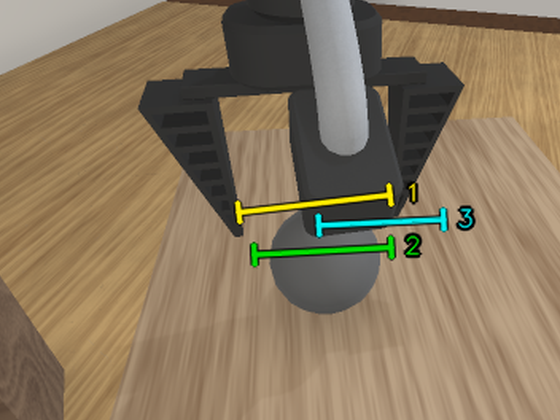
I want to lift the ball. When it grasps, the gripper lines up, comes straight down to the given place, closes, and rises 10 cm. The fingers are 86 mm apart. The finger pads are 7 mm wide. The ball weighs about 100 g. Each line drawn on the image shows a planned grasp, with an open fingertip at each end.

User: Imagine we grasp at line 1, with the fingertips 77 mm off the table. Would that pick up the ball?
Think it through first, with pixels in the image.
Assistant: Open fingertips: [238, 212] and [390, 195]
Way in: clear.
Between the pads: nothing. They close 9 mm short of it.
Answer: No
